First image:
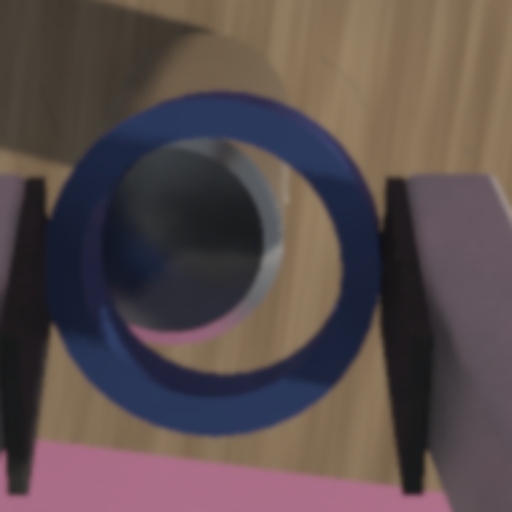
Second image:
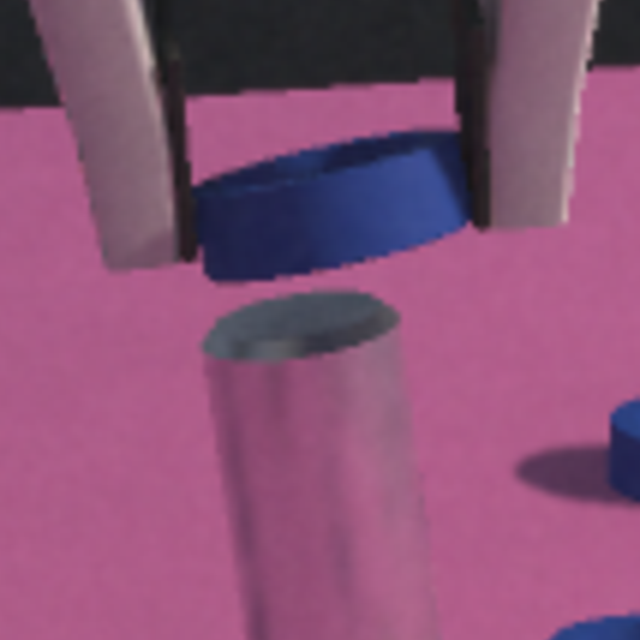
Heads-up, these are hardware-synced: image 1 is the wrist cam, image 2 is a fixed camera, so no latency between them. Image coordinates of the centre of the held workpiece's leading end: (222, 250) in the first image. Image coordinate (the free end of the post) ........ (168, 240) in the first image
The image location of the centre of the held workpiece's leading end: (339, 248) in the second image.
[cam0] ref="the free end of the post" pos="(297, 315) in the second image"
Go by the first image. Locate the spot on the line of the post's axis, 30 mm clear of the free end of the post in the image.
(142, 331)
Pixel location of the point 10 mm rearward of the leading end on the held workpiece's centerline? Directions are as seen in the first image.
(210, 267)
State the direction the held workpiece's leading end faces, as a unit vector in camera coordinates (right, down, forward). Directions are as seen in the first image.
[0.12, -0.04, 0.99]
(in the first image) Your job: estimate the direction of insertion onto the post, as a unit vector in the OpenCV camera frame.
[0.06, -0.16, 0.99]
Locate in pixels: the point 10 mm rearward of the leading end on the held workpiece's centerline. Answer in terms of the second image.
(322, 166)
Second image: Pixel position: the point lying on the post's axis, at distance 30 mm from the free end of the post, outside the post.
(263, 69)
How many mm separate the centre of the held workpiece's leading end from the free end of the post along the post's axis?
7 mm
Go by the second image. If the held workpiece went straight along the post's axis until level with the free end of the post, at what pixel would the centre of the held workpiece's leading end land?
(346, 305)
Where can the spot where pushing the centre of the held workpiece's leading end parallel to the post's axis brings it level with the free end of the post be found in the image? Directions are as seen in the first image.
(225, 232)
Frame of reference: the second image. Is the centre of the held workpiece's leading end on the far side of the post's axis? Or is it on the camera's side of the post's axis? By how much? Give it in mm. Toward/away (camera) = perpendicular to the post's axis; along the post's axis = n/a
1 mm to the far side
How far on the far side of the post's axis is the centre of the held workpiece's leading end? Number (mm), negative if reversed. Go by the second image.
1
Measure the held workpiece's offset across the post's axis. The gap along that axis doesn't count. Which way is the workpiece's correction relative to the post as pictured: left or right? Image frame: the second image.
Left
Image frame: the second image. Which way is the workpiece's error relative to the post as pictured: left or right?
Right
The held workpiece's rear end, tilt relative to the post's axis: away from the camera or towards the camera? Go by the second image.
Away
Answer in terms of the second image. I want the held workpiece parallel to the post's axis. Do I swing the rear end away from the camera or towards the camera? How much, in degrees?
6.5° towards
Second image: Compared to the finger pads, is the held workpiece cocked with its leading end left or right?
Right
